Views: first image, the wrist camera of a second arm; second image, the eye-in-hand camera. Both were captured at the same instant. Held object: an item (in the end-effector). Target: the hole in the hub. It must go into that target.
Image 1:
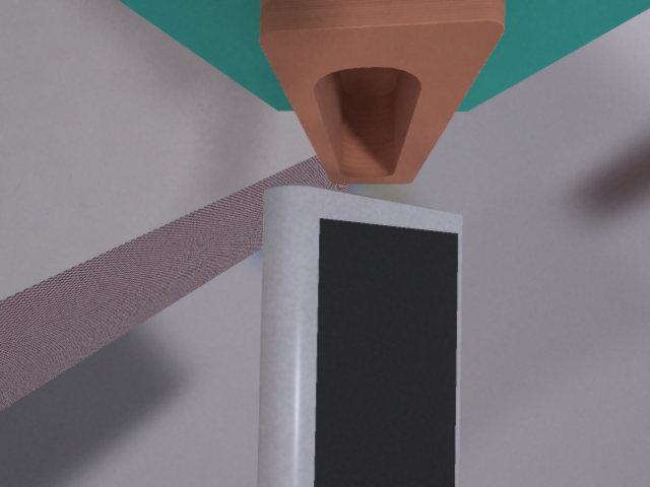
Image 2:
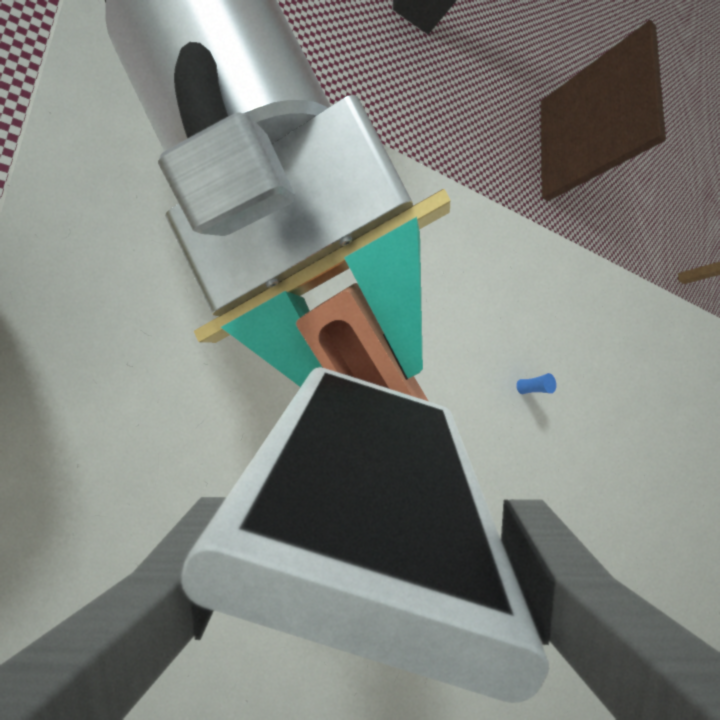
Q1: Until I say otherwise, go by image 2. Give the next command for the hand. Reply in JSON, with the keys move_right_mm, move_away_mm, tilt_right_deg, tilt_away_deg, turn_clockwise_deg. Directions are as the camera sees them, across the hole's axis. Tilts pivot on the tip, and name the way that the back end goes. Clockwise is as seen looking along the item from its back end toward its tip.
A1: {"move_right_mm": -5.2, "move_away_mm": -1.2, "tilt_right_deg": 0, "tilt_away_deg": 0, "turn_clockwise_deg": 41}
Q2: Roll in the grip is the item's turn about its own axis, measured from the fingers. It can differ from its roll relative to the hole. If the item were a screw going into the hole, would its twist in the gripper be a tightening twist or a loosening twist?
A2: It would be a tightening twist of 17.7 degrees.
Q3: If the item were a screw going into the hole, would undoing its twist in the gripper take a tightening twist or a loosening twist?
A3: It would take a loosening twist of 17.7 degrees.
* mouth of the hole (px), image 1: (367, 145)
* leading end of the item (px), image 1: (382, 204)
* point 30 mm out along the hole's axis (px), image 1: (364, 299)
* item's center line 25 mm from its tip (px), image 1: (380, 325)
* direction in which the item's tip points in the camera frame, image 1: [0.02, -1.00, 0.02]
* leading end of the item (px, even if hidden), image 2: (379, 400)
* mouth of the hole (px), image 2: (367, 386)
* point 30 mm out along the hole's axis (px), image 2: (362, 413)
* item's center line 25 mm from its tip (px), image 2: (377, 426)
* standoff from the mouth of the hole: 1.09 cm
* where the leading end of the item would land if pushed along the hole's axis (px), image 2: (380, 391)
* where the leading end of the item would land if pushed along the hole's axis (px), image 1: (383, 151)
